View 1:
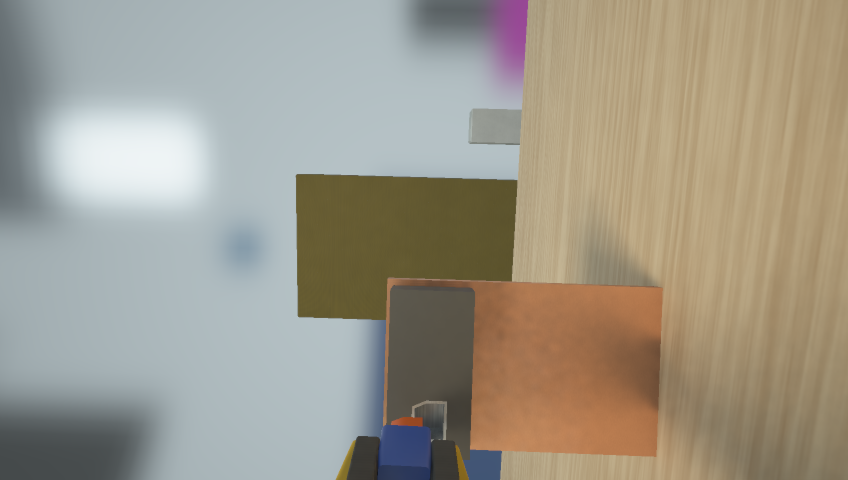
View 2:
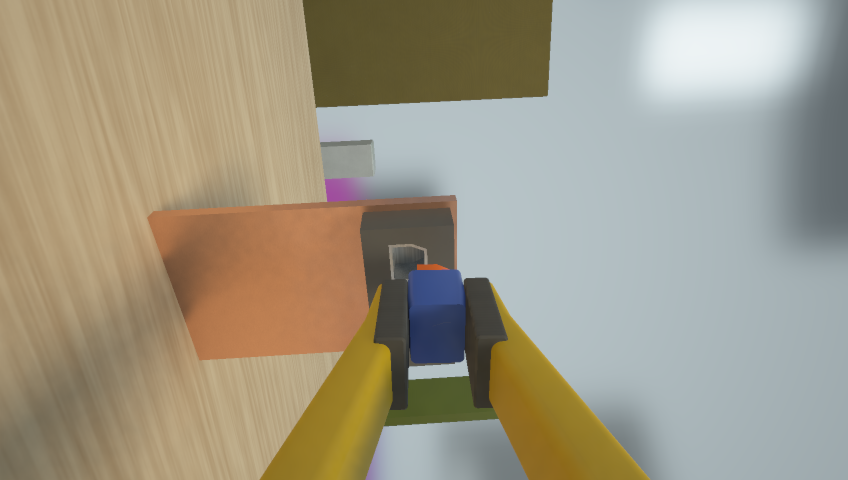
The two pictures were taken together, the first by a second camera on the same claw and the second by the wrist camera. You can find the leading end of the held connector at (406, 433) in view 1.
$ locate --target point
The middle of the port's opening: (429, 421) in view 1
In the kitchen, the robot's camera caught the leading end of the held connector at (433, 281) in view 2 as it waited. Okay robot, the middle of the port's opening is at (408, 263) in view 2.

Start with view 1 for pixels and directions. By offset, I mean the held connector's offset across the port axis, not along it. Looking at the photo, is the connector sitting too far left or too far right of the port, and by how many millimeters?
Too far left, 8 mm

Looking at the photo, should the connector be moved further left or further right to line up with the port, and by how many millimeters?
Further right, 8 mm

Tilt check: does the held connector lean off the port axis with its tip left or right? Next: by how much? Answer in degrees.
Left, 2 degrees

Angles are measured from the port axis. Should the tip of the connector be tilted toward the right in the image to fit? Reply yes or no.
yes

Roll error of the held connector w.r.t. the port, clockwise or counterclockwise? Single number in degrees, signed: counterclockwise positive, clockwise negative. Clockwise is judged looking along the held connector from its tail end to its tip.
-2

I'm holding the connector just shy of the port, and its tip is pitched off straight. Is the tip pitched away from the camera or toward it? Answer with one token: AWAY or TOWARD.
TOWARD

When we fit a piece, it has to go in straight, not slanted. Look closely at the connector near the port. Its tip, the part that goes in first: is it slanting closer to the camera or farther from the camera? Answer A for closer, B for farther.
A
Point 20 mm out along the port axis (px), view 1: (428, 446)
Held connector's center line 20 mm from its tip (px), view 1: (404, 471)
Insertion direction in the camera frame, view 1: [0.02, -0.01, 1.00]
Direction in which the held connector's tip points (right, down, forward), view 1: [-0.01, -0.15, 0.99]
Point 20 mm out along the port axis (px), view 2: (410, 297)
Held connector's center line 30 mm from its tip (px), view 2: (437, 333)
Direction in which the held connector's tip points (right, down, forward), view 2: [-0.02, -0.37, 0.93]
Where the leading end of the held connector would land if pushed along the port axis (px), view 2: (431, 262)
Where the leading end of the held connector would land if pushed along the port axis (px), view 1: (408, 420)
